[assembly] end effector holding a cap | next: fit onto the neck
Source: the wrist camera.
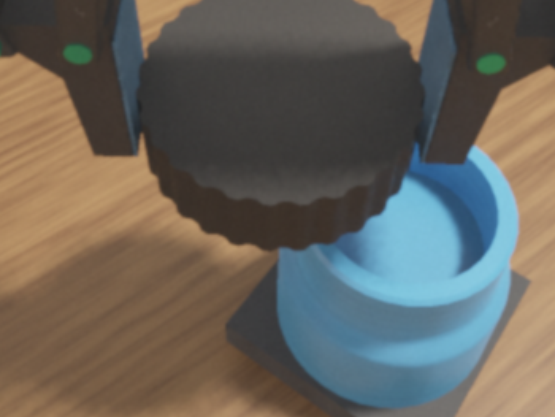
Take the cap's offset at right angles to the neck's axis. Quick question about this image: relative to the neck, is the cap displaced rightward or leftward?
It's displaced leftward.

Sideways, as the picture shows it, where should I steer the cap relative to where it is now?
Further right

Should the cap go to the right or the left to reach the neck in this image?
The right

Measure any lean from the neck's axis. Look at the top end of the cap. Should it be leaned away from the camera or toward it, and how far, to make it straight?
Away from the camera, 2 degrees

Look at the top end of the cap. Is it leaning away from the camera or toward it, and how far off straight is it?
Toward the camera, 2 degrees
